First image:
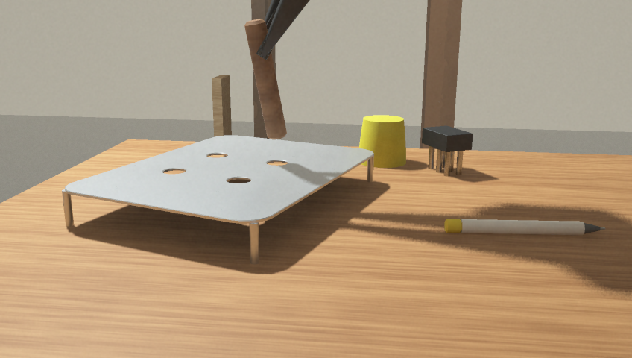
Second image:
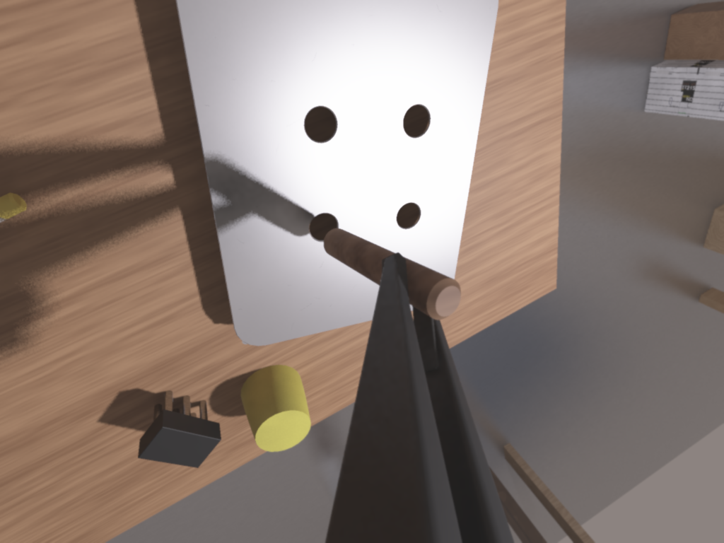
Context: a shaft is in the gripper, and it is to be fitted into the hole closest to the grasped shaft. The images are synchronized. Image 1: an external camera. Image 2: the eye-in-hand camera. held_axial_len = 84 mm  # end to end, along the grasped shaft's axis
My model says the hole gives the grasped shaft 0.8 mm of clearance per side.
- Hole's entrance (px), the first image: (277, 162)
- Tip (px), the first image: (277, 137)
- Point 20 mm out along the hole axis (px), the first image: (277, 135)
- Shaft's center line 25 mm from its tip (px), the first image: (271, 104)
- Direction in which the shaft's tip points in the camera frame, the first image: [0.17, 0.92, 0.34]
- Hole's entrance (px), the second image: (324, 227)
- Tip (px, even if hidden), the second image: (334, 241)
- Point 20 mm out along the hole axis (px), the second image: (336, 241)
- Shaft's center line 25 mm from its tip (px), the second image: (359, 254)
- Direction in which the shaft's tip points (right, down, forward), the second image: [-0.50, -0.30, 0.82]
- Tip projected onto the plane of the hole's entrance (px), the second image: (323, 228)
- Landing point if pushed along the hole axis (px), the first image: (277, 162)
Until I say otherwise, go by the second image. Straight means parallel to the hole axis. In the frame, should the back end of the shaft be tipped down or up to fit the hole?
down
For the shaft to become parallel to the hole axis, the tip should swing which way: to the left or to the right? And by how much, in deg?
7.1° right
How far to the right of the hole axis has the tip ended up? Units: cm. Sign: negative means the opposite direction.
0.0
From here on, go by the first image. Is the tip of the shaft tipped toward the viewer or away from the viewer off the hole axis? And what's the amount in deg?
4.1° away
